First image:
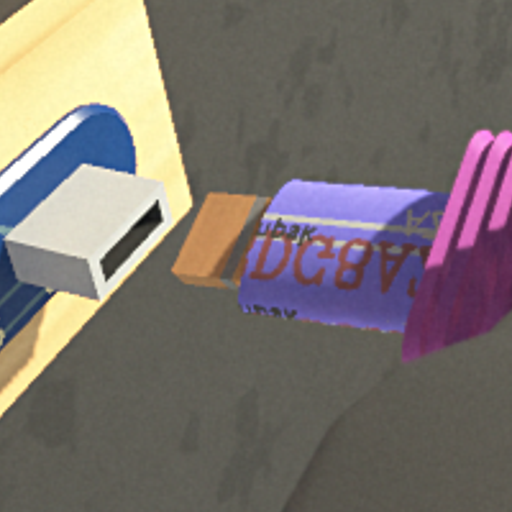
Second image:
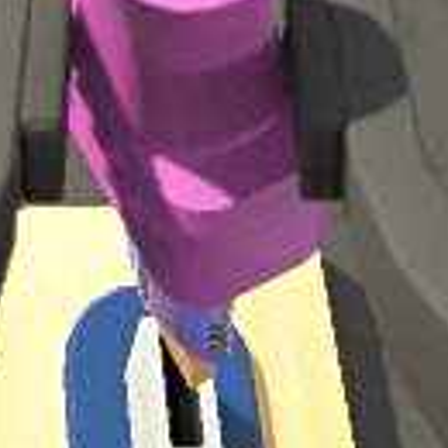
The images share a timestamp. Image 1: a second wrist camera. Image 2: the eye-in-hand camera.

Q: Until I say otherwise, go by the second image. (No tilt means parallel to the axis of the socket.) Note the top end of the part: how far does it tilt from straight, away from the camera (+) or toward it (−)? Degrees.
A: -3.5°

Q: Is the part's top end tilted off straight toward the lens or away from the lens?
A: Toward the lens, 3.5 degrees.

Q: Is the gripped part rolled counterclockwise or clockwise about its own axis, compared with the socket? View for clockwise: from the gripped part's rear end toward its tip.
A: counterclockwise

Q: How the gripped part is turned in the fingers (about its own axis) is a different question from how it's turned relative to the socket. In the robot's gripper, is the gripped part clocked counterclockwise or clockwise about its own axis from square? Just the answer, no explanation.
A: counterclockwise

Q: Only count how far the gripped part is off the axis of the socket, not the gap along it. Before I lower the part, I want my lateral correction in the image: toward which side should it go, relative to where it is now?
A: The right.

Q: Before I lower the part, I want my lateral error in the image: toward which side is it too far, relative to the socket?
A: The left.

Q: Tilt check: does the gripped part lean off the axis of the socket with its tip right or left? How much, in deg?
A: 7.6° right

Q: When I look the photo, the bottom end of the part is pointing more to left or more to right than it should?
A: right
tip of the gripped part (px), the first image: [194, 237]
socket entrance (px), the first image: [132, 239]
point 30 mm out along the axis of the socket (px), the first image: [418, 308]
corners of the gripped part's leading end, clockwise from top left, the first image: [207, 194], [217, 204], [181, 280], [171, 270]
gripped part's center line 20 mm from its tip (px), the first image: [380, 256]
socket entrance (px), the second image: [181, 388]
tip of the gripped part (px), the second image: [176, 336]
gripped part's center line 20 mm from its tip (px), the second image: [177, 200]
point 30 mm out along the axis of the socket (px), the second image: [248, 183]
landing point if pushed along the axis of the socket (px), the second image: [164, 376]
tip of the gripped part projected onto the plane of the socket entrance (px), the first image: [136, 223]
